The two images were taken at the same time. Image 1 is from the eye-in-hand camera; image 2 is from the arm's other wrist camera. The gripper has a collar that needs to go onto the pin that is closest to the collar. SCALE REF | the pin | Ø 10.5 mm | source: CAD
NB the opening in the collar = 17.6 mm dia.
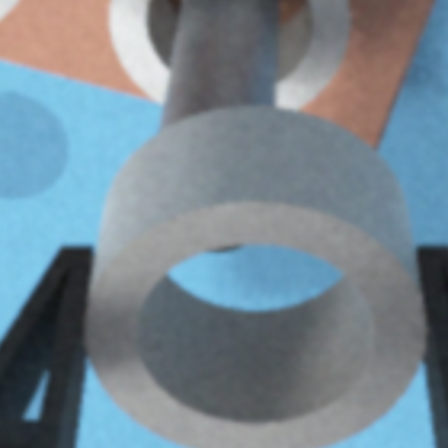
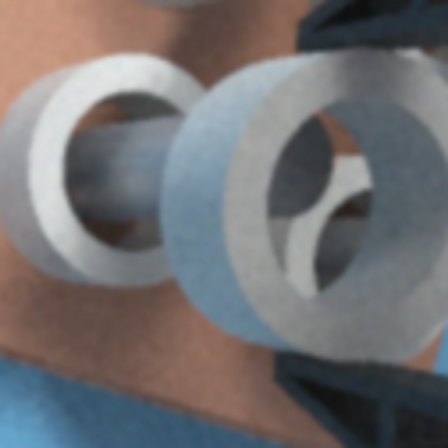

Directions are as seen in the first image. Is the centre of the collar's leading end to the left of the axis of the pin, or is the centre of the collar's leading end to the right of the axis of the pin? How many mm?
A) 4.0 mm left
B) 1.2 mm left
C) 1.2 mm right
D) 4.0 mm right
D
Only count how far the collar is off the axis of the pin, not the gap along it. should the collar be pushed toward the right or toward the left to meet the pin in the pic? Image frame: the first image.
toward the left
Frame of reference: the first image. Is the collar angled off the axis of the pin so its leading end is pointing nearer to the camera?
Yes
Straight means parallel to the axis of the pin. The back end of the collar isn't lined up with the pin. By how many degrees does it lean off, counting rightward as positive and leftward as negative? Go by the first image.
+2°
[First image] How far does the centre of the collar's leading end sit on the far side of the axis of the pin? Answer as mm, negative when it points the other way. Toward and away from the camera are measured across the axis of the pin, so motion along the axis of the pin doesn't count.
+0.7
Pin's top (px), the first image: [209, 202]
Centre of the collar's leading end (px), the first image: [255, 228]
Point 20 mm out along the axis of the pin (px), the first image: [184, 422]
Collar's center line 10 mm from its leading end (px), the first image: [255, 336]
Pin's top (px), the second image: [285, 160]
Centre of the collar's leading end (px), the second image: [286, 203]
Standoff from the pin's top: 1.7 mm
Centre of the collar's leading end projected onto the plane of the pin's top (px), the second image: [274, 203]
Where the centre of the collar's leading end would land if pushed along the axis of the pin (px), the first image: [256, 213]
